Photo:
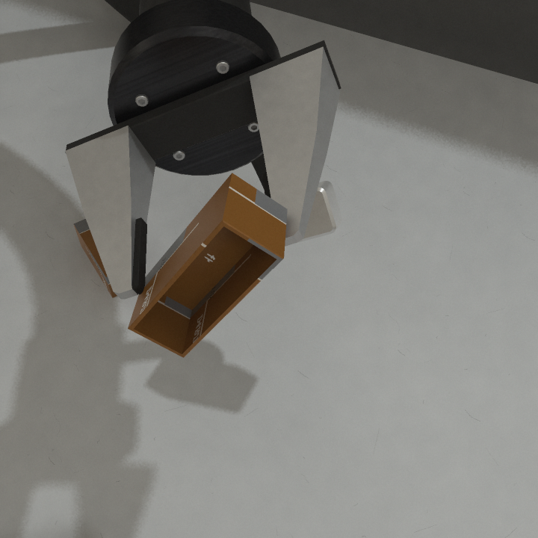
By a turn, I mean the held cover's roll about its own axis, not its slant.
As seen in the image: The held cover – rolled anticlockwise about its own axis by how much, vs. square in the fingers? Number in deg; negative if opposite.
31.2

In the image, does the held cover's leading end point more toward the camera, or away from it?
toward

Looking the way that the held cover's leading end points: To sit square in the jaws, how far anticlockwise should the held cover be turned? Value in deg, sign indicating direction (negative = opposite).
31.2
